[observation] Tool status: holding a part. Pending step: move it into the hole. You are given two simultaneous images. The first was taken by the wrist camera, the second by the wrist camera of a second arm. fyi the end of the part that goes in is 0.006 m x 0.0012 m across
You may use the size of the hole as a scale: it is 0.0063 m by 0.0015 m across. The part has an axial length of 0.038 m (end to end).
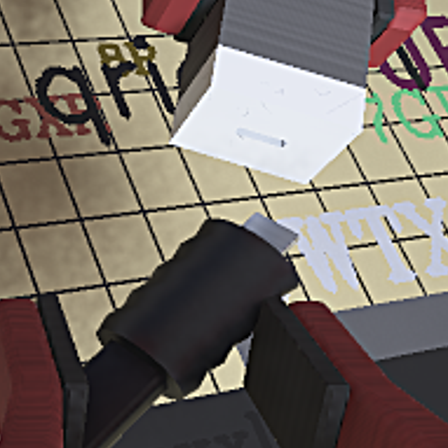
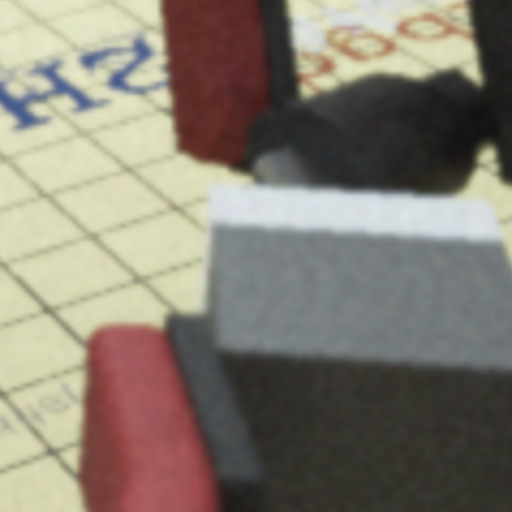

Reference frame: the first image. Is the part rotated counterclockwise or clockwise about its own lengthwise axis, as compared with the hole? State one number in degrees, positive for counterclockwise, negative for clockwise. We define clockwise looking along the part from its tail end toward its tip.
28
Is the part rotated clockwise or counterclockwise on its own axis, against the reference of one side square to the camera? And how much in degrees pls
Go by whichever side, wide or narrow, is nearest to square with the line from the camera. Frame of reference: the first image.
24 degrees counterclockwise
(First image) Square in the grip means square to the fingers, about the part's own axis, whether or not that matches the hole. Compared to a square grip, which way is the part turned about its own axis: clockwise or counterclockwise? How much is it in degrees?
25 degrees counterclockwise
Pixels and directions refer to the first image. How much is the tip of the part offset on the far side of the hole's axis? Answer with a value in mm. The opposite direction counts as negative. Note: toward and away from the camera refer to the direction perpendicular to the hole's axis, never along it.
0
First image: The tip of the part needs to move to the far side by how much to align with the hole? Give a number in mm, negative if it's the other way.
0
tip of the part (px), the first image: [277, 225]
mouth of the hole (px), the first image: [260, 137]
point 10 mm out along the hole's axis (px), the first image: [250, 205]
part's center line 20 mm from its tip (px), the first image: [165, 337]
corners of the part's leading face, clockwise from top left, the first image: [255, 211], [300, 234], [299, 240], [255, 217]
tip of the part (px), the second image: [284, 189]
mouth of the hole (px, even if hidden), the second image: [336, 282]
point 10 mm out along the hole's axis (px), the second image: [324, 223]
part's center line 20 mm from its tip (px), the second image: [393, 141]
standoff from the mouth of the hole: 13 mm
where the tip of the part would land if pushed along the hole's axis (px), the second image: [295, 261]
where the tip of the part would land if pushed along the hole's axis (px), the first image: [288, 138]
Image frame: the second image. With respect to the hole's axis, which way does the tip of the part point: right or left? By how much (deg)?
27 degrees left
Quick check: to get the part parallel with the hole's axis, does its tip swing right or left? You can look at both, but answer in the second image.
right
